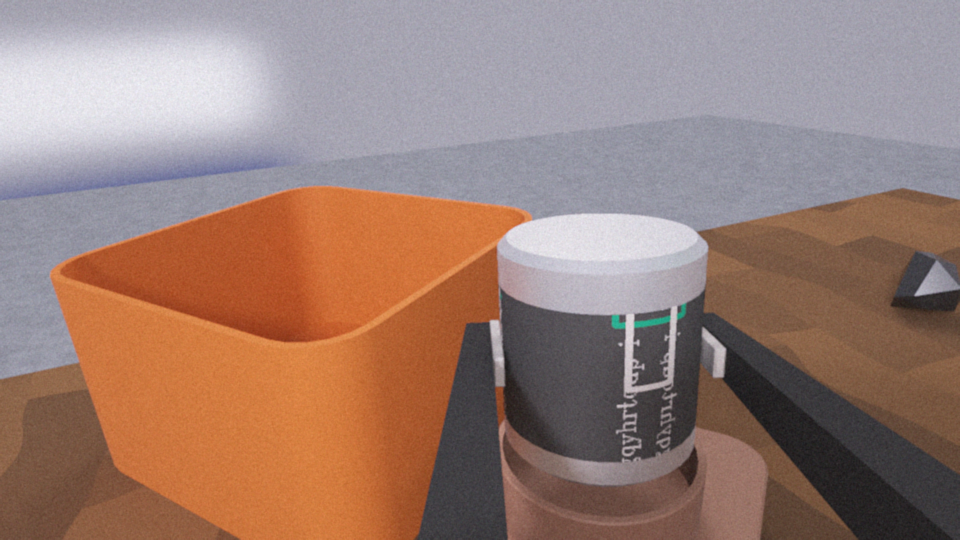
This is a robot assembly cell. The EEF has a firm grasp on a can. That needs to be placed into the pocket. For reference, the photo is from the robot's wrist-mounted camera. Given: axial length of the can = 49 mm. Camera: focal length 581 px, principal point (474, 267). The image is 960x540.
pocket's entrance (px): (597, 443)
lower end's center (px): (596, 432)
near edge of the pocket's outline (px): (594, 515)
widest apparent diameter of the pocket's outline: 197 px
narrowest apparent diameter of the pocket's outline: 124 px
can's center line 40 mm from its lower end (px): (598, 274)
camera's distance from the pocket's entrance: 15.0 cm
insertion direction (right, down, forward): [0.04, 0.93, 0.37]
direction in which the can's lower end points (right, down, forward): [0.05, 0.95, 0.30]
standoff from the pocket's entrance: 3.0 mm
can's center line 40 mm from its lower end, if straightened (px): (603, 279)
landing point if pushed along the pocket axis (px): (596, 442)
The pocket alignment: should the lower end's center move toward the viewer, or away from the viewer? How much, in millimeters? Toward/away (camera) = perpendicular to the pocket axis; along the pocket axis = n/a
toward, 0.5 mm
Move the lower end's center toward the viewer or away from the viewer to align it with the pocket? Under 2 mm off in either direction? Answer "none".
none
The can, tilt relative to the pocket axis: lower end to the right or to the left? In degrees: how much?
right, 2°
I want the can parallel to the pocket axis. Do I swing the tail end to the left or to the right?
right
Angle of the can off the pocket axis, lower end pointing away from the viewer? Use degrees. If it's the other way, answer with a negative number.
-4
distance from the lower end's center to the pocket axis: 0.6 mm
